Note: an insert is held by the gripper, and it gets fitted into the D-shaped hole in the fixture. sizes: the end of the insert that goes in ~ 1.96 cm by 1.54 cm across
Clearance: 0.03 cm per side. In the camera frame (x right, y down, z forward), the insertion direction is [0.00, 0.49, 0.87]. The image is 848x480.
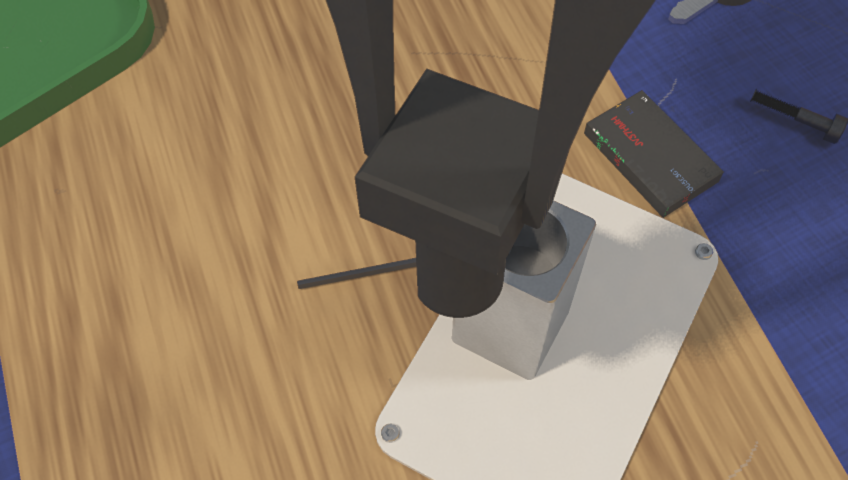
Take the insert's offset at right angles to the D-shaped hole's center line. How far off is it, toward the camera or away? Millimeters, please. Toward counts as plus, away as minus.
+28.3 mm

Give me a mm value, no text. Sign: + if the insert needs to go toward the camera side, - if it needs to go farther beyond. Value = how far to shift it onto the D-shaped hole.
-28.3

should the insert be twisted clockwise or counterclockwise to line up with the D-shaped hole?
clockwise

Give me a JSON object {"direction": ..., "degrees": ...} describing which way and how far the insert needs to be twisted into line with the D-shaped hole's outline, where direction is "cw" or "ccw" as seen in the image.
{"direction": "cw", "degrees": 2}

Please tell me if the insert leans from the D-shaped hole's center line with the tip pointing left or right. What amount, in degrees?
right, 1 degree

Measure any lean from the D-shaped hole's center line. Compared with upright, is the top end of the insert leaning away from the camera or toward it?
away
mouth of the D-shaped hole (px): (527, 238)
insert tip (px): (457, 277)
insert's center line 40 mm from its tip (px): (460, 165)
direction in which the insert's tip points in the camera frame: [0.02, 0.53, 0.85]

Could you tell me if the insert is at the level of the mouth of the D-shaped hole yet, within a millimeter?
no
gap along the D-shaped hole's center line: 28.9 mm
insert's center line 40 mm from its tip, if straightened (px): (464, 175)
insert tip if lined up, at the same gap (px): (539, 176)
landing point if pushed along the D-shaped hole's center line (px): (454, 331)
